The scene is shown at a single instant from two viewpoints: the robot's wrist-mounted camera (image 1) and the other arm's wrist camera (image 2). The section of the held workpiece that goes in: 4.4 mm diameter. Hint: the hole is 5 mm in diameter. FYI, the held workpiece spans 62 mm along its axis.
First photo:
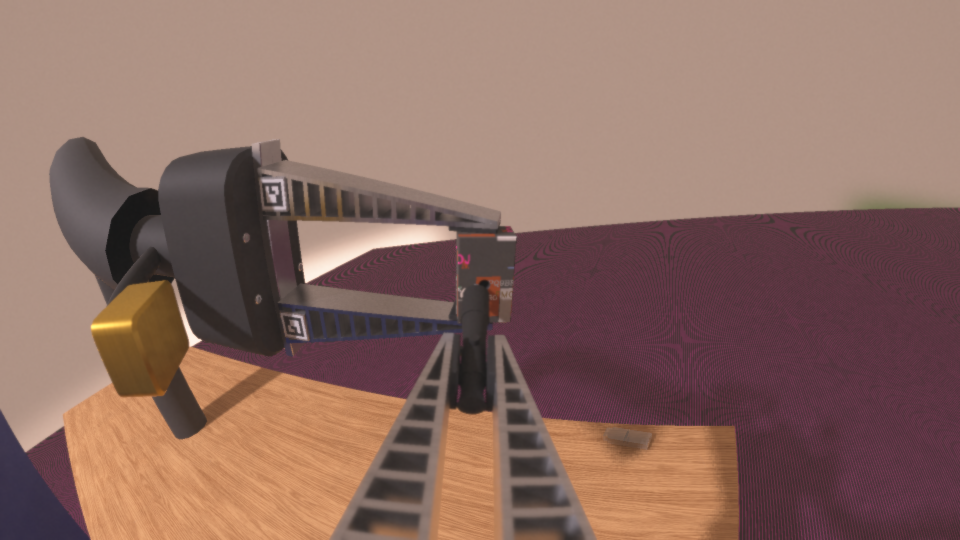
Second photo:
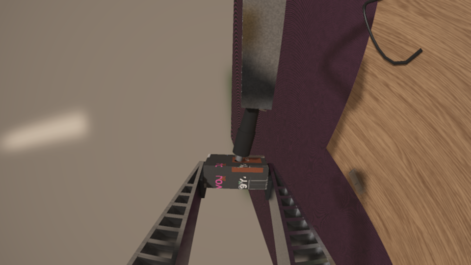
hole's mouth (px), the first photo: [484, 285]
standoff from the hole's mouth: 2 mm
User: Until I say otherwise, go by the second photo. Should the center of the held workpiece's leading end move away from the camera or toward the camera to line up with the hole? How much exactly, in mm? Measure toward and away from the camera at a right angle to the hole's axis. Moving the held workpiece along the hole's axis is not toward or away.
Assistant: away, 4 mm
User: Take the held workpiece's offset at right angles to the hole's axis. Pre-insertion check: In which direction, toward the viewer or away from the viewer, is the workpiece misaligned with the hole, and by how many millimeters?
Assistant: Toward the viewer, 4 mm
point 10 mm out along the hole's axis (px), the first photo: [487, 295]
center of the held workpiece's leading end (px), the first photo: [476, 287]
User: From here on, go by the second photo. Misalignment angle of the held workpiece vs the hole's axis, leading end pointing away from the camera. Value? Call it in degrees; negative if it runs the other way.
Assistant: 6
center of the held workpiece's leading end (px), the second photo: [239, 160]
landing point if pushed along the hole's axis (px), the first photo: [476, 286]
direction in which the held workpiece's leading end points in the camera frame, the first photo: [0.02, -0.58, 0.81]
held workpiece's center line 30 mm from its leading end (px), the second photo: [250, 117]
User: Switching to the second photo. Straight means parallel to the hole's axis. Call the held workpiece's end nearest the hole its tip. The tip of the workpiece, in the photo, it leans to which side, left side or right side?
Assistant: left
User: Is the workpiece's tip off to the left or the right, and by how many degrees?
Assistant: The left, 12°
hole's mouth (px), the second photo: [238, 160]
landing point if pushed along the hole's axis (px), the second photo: [239, 162]
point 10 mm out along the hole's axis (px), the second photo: [238, 146]
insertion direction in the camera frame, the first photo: [-0.10, -0.40, 0.91]
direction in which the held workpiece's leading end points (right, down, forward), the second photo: [-0.23, 0.92, 0.32]
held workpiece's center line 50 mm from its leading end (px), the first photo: [472, 376]
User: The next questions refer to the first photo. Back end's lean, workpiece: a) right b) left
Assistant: b
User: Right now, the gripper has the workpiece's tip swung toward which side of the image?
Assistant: Right
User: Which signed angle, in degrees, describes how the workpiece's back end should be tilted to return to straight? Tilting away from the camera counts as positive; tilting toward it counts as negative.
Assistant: -10°
